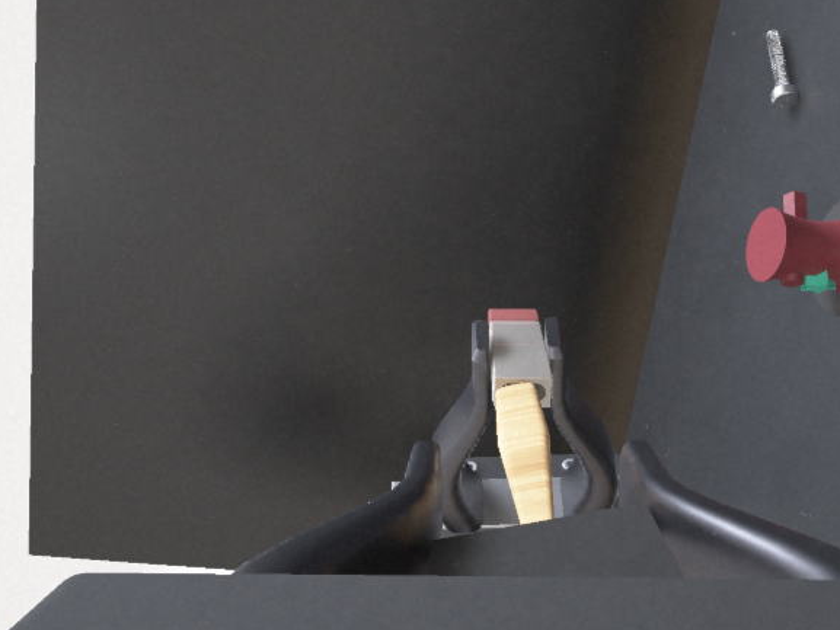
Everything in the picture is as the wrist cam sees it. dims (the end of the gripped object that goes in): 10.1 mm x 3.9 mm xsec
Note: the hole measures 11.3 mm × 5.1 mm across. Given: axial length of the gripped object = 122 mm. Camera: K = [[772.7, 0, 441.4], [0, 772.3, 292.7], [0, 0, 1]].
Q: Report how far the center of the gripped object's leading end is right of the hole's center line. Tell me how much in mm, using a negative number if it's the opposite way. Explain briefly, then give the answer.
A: Leading end at (515, 389), hole at (523, 392)
Gap along the axis ≈ 0.4 mm
Pushed straight in, it lands at (515, 388)
Its miss has a component of 7.3 px left
Scale that way ≈ 4.08 px/mm
Offset = 7.3 / 4.08 = 1.8 mm
=> -1.8

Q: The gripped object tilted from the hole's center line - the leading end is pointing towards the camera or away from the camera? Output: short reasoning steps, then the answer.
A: If it were straight, the gripped object would be seen about 28° from end-on
It's seen about 14° from end-on
Its tail end leans 28 - 14 = 14° towards the camera, so its leading end points away from the camera
=> Away

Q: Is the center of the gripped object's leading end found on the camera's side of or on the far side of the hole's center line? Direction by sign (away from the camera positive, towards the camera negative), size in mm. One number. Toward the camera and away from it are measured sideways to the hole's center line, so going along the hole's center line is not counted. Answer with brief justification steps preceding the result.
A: Leading end at (515, 389), hole at (523, 392)
Gap along the axis ≈ 0.4 mm
Pushed straight in, it lands at (515, 388)
Its miss has a component of 5.2 px towards the camera
Scale that way ≈ 3.62 px/mm
Offset = 5.2 / 3.62 = 1.4 mm
=> -1.4

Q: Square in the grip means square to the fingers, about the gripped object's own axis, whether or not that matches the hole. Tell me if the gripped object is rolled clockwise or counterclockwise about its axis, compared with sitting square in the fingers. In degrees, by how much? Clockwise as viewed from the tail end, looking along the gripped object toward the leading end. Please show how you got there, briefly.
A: Across its leading end, its midline runs from (503, 391) to (527, 386)
Square in the fingers, that would run from (503, 389) to (527, 389)
So it's rolled about 11° counterclockwise
=> 11° counterclockwise

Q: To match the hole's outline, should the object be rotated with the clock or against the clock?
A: with

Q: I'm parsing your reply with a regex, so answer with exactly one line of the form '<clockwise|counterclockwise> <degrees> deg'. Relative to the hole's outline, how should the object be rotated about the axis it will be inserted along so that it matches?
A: clockwise 13 deg
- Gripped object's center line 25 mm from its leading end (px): (519, 417)
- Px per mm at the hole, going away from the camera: 3.6
